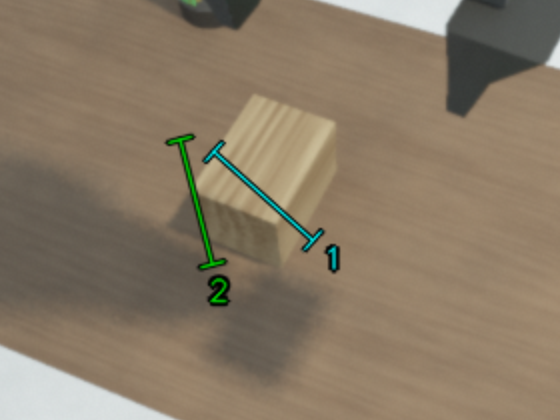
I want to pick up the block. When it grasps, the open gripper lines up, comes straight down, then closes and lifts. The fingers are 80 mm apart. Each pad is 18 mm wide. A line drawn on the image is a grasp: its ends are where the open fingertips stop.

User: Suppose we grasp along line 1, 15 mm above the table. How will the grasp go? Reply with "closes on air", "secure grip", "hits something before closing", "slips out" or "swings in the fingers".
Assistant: secure grip
